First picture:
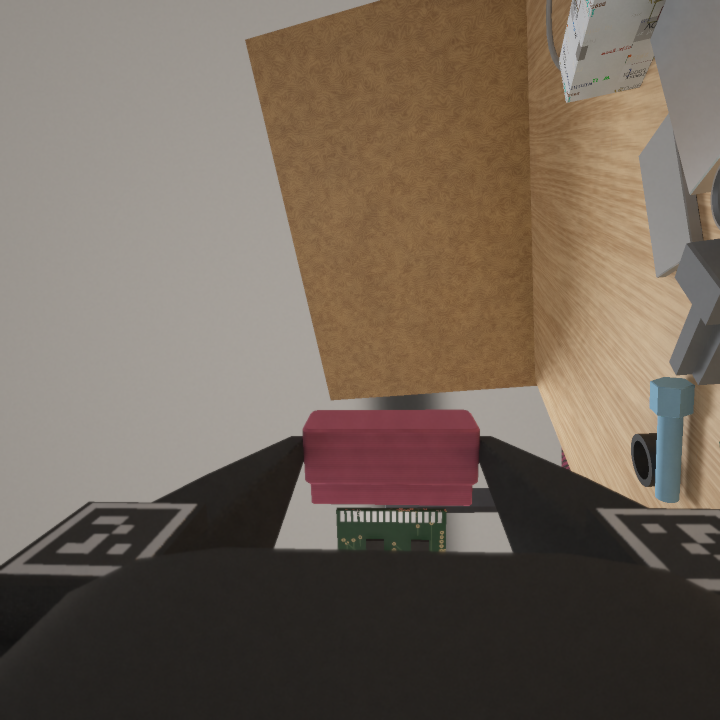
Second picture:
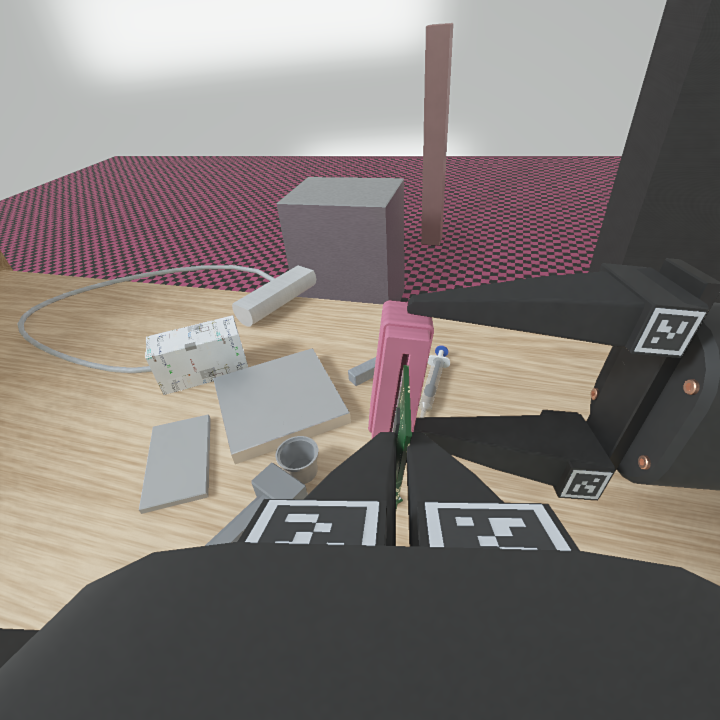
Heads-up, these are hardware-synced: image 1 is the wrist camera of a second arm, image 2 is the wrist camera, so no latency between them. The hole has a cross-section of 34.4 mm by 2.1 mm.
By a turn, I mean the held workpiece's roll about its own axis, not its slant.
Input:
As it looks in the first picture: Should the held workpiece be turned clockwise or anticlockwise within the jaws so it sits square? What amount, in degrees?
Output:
Clockwise, 8.6 degrees

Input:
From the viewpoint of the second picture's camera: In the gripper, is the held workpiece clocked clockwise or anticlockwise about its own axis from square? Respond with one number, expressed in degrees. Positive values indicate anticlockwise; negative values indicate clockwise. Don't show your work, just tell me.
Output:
-8.6

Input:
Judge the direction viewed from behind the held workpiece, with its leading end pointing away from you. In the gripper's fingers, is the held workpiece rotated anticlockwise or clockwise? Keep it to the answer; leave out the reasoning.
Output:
Clockwise

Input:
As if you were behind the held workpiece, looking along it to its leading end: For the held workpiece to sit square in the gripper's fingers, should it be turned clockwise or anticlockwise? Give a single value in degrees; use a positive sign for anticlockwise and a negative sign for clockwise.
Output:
8.6
